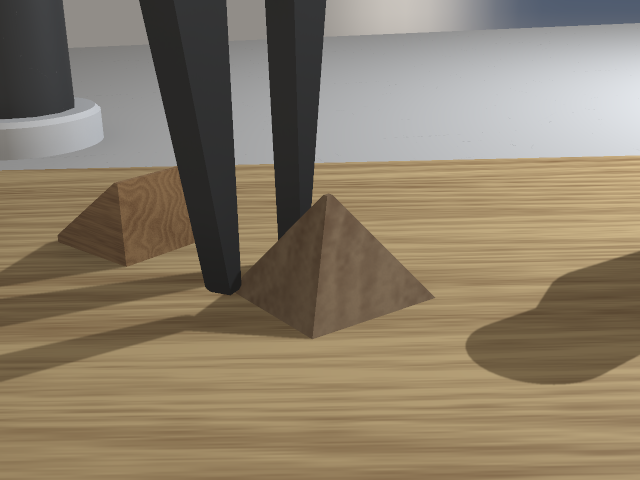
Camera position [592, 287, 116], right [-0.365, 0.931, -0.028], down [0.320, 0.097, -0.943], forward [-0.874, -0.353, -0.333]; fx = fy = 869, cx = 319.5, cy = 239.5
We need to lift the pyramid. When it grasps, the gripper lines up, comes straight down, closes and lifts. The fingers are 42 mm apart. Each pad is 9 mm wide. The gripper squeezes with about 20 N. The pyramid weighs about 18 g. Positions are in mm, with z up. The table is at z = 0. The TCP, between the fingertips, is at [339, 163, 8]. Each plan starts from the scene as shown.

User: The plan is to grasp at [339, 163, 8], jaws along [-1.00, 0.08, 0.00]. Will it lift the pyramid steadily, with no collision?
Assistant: No.

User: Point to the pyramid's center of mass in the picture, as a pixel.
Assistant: [329, 268]

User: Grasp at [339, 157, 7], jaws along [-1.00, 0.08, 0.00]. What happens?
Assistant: It slips out as the fingers close.
